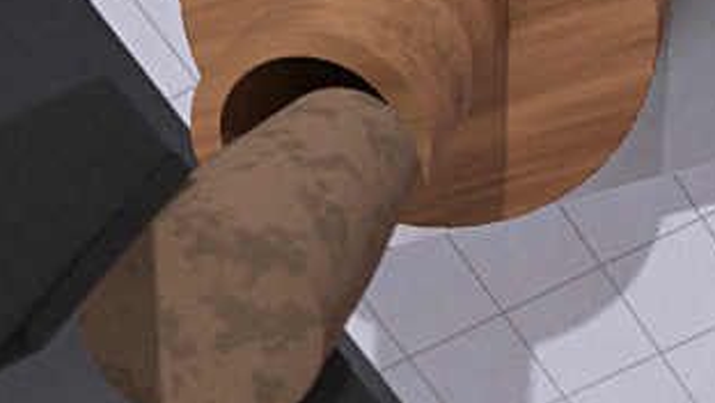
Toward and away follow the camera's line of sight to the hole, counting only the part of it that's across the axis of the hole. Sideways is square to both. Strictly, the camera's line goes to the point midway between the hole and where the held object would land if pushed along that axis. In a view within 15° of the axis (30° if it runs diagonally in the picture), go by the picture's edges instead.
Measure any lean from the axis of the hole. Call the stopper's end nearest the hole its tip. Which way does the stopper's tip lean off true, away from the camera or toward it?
Away

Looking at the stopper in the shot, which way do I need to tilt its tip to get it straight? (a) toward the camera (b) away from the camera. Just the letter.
a

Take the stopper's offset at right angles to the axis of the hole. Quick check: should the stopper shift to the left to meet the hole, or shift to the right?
It should shift to the left.

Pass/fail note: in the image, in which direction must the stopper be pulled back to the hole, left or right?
Left

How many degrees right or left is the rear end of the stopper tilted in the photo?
2.3° left.

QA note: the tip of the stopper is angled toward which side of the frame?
Right
